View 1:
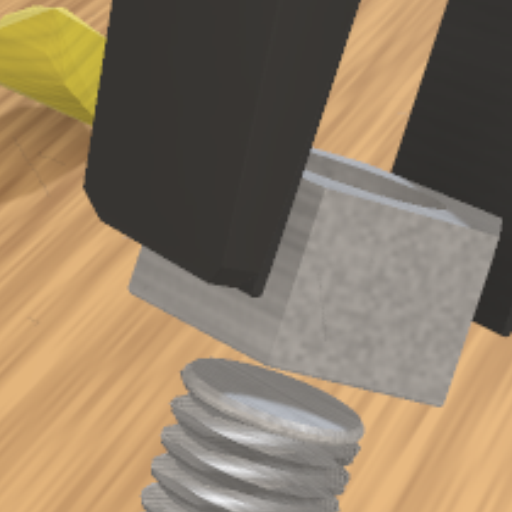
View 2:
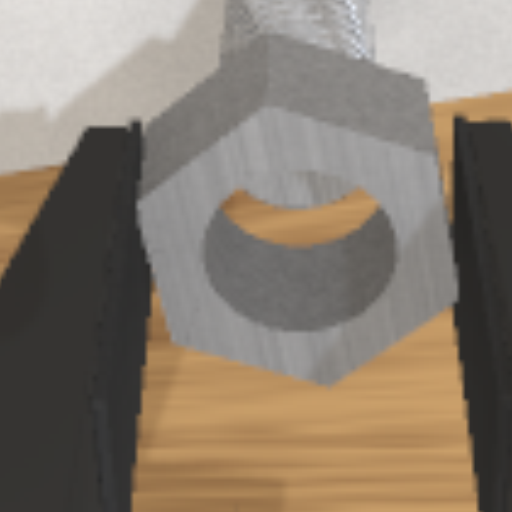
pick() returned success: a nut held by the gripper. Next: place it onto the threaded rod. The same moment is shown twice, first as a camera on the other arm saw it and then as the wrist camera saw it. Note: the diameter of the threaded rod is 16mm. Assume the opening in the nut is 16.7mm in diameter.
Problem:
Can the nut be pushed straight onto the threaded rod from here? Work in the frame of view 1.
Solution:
Yes. It's lined up and straight, so guide it straight on.
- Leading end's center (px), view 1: (295, 334)
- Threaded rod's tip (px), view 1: (276, 392)
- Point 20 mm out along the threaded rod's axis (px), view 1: (354, 157)
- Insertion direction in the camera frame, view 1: [-0.31, 0.95, 0.01]
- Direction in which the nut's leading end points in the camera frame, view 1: [-0.31, 0.95, 0.01]
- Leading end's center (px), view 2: (299, 170)
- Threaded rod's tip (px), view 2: (298, 142)
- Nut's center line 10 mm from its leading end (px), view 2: (299, 230)
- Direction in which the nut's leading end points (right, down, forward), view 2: [-0.01, -0.51, 0.86]
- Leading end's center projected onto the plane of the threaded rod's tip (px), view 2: (298, 142)
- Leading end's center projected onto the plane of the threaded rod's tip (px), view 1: (275, 392)

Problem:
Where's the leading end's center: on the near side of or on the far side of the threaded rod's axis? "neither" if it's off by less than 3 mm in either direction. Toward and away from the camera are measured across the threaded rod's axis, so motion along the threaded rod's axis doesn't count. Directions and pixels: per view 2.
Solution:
neither

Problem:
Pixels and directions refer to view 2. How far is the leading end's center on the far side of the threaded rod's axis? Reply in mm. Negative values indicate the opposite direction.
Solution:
0.0
